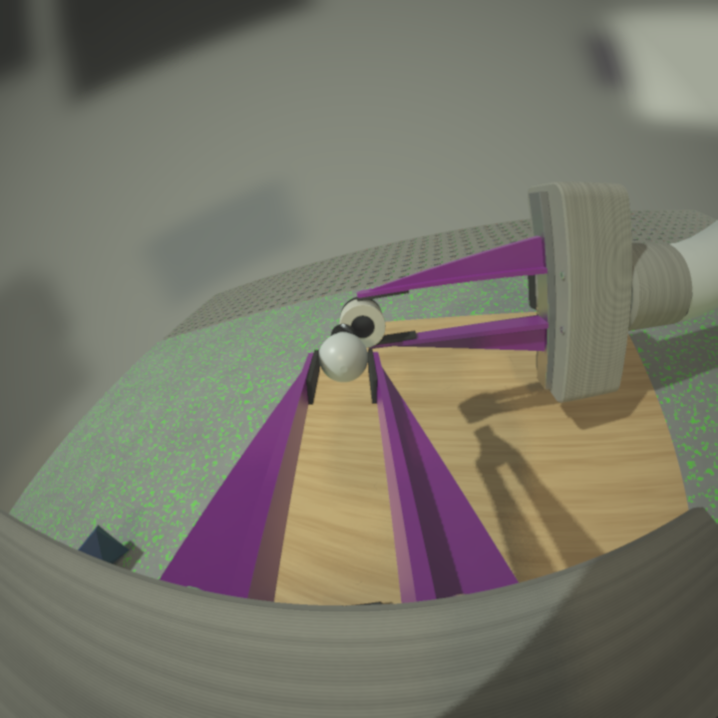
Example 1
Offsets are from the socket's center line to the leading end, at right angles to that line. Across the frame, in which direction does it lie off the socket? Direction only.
left

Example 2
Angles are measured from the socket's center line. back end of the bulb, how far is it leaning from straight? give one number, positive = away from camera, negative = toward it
+3°

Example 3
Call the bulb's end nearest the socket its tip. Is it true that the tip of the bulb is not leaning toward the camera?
No

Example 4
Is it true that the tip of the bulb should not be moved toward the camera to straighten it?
Yes

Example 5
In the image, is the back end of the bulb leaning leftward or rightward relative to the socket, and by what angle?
Rightward, 2°
